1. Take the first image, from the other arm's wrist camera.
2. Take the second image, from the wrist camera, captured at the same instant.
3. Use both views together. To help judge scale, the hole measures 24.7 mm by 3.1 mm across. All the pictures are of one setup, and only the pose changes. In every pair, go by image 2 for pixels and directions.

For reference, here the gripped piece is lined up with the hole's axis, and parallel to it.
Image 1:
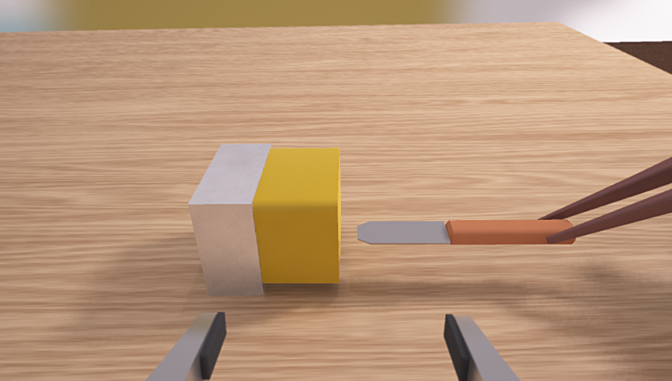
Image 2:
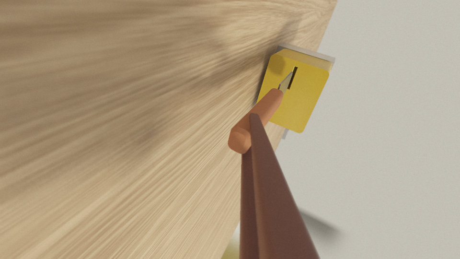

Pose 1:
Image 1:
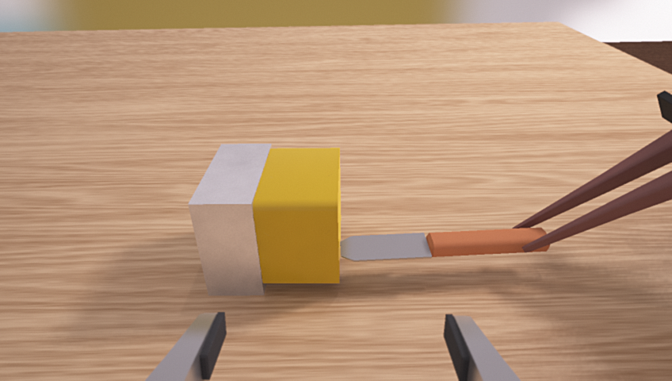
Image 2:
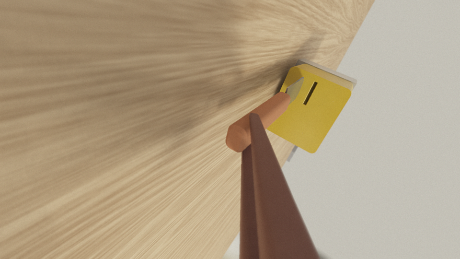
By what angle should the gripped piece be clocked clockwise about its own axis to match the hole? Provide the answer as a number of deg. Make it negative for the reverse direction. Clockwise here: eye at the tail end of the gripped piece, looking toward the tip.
3.6
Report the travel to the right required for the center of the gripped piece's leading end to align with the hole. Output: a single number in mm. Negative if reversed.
9.3
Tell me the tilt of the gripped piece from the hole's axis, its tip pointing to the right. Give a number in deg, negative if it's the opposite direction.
1.6
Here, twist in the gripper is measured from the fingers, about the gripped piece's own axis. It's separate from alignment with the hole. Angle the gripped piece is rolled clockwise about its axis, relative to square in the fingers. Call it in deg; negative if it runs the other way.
-0.3
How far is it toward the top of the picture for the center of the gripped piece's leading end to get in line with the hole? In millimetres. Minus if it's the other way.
-6.4
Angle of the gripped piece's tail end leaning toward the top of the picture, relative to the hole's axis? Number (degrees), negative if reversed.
-4.0
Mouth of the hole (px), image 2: (310, 93)

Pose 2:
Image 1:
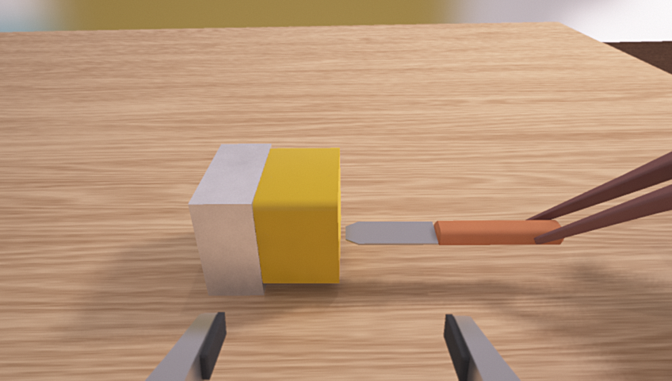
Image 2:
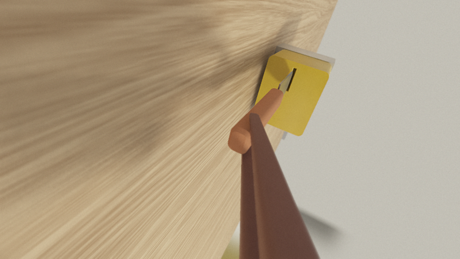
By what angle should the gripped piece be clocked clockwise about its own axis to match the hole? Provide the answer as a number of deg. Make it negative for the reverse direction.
0.0
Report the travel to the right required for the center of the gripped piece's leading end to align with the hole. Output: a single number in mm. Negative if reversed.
0.3
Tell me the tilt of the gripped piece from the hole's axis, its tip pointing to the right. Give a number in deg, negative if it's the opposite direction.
0.0
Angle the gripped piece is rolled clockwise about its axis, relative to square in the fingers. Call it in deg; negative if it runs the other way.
0.0
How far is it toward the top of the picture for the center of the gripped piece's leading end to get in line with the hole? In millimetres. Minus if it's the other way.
-0.1
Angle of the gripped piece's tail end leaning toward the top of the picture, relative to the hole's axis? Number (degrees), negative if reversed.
0.0
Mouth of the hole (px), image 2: (290, 79)
